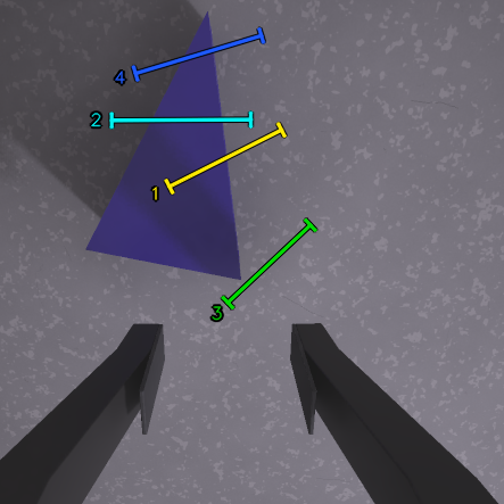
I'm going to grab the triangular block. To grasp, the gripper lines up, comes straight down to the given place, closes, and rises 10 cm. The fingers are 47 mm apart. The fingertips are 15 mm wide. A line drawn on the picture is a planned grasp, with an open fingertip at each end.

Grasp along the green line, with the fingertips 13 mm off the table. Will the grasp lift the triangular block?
No.
